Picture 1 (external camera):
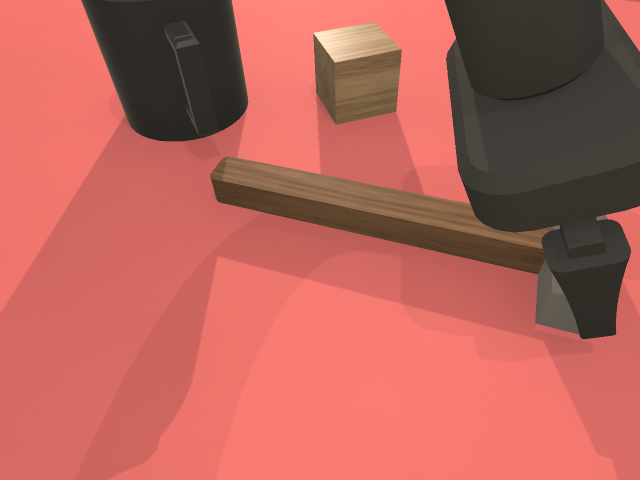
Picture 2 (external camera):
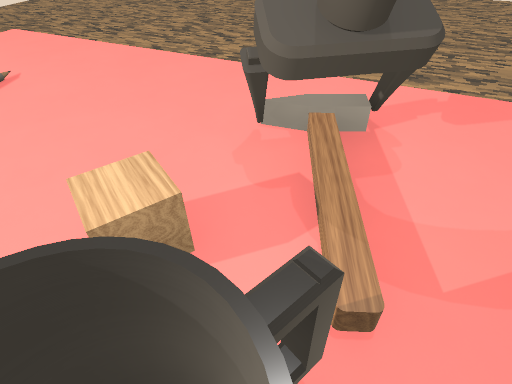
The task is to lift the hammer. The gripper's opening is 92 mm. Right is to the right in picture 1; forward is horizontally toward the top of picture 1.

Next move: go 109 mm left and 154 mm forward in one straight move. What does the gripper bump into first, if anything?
The hammer
